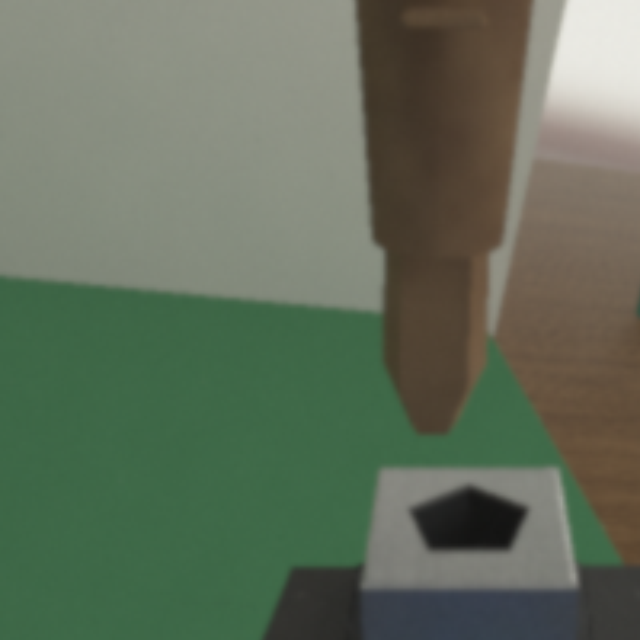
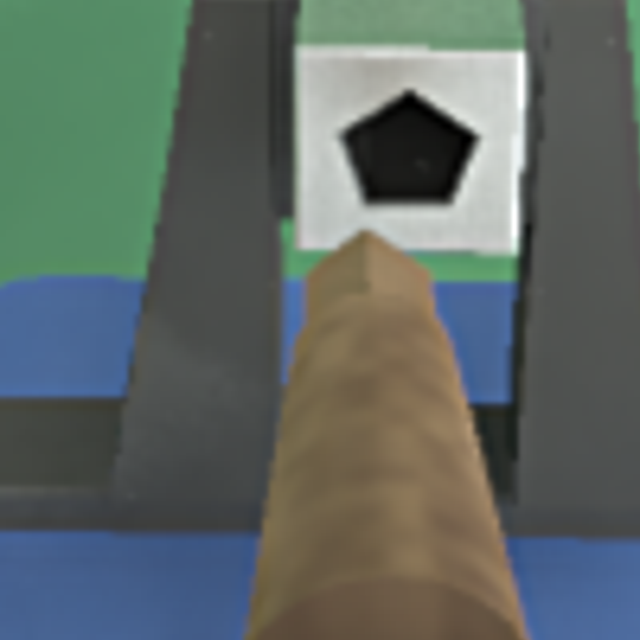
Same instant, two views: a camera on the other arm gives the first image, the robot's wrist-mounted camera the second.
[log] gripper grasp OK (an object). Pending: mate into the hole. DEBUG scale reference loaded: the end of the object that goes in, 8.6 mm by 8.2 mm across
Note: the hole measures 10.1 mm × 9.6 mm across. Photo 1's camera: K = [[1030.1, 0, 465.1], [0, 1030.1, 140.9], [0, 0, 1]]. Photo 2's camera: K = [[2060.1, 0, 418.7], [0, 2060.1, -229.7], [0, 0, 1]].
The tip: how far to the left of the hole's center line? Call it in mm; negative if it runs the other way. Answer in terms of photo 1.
3.0

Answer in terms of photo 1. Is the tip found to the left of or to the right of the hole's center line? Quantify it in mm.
Left, 3.0 mm

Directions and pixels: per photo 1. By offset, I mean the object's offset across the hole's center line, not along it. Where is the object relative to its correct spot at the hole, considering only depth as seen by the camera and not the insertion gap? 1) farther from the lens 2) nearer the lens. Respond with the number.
2

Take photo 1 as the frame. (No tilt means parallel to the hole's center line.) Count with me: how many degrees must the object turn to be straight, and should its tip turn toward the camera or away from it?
2 degrees, away from the camera.

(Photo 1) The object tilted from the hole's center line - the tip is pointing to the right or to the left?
Left
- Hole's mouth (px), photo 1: (469, 519)
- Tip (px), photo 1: (432, 426)
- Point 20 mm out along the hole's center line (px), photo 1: (467, 299)
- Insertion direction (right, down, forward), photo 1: [0.01, 0.98, 0.22]
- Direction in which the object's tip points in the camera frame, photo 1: [-0.03, 0.98, 0.18]
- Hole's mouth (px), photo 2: (408, 155)
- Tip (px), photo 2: (366, 251)
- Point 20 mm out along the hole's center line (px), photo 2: (409, 318)
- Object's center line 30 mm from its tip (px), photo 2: (378, 538)
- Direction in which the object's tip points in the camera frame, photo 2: [-0.05, -0.32, 0.95]
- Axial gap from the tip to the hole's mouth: 9.7 mm
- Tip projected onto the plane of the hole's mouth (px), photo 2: (368, 176)
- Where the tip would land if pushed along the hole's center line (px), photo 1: (433, 532)

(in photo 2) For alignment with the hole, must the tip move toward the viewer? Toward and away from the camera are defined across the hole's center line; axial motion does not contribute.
Yes
